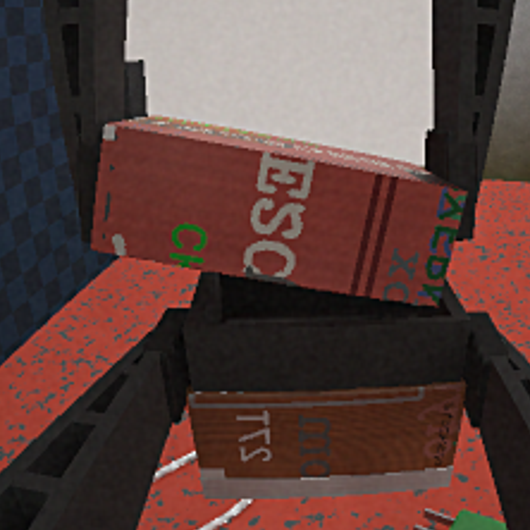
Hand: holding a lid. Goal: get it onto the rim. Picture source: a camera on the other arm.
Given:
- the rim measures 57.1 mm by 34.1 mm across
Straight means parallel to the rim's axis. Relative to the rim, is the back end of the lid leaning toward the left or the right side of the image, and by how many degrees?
Toward the right side, 11.4 degrees
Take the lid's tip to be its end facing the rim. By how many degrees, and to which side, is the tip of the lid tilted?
11.4° to the left
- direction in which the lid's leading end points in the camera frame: [-0.20, 0.96, 0.21]
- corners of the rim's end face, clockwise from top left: [205, 257], [430, 252], [471, 319], [182, 328]
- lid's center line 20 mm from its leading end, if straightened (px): [264, 154]
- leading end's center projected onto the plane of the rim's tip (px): [269, 296]
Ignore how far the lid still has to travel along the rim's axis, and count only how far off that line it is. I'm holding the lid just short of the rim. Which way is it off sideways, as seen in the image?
Left.
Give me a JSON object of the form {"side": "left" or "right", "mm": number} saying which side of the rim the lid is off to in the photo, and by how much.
{"side": "left", "mm": 12}
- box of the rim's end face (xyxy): [182, 252, 471, 328]
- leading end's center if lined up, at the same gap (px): [324, 241]
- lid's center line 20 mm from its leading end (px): [285, 154]
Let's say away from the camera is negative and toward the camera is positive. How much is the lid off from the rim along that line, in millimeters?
+4 mm
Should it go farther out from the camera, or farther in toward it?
Farther out from the camera, 4 mm.
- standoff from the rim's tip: 11 mm
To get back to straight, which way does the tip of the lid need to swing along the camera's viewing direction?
Away from the camera
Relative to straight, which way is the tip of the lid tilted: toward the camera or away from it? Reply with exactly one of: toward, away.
toward
